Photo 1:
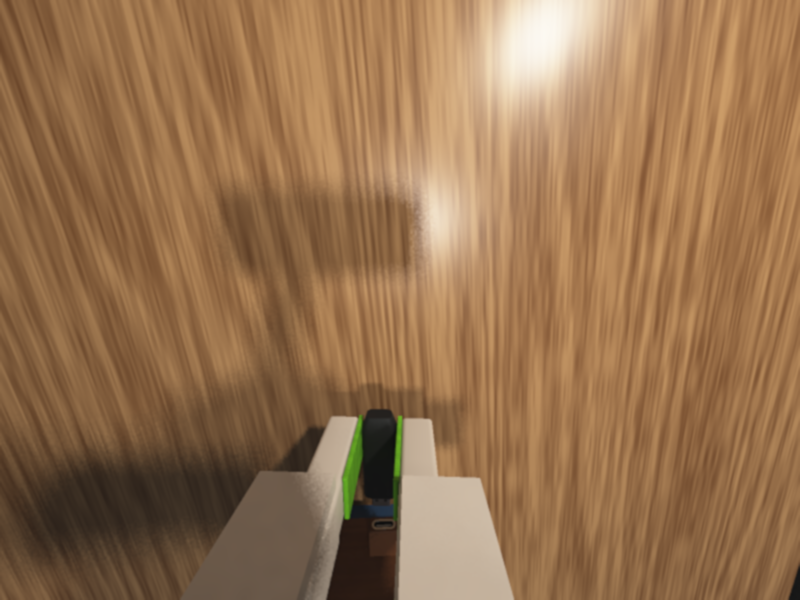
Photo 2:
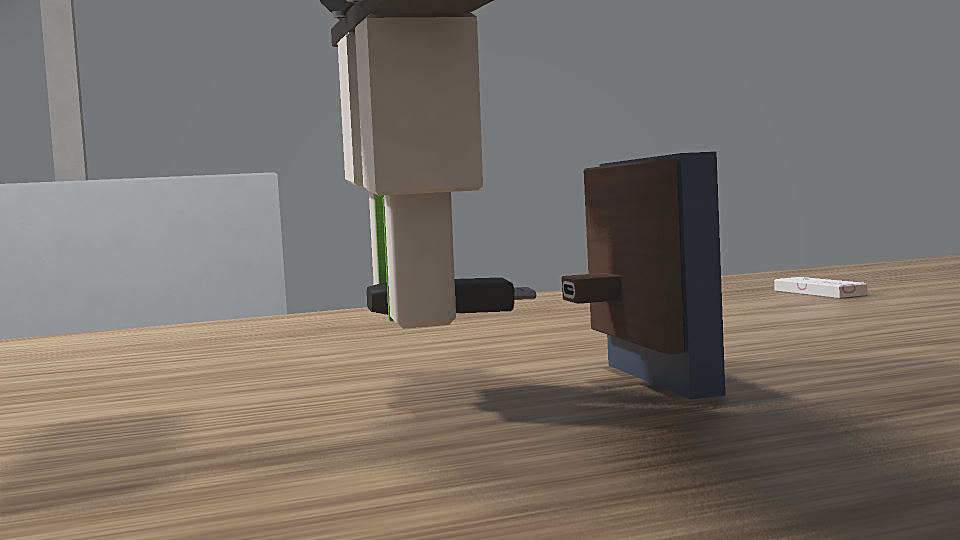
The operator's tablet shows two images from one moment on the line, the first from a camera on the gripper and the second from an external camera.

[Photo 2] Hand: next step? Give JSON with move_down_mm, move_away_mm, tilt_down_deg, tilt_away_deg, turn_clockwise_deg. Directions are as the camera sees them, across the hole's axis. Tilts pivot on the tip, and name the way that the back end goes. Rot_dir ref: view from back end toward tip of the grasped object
{"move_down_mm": -0.1, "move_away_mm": 0.9, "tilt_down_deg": 2, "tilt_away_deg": 1, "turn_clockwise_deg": -4}
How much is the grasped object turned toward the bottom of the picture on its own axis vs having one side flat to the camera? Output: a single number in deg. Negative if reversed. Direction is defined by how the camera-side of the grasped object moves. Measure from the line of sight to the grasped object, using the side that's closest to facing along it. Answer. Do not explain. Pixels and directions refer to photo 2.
10
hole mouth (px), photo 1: (383, 524)
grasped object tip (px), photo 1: (381, 503)
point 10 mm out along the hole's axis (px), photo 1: (383, 505)
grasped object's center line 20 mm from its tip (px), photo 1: (380, 466)
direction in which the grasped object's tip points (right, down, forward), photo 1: [0.00, 0.96, 0.27]
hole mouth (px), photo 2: (568, 289)
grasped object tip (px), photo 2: (532, 293)
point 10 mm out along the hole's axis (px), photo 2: (534, 292)
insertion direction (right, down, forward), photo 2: [0.97, -0.07, 0.23]
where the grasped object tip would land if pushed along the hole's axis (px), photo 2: (569, 290)
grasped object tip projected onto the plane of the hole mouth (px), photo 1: (381, 524)
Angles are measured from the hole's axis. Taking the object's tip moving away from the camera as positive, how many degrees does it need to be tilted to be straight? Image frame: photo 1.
-2°
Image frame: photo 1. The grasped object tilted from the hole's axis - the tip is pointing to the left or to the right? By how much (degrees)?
1° right
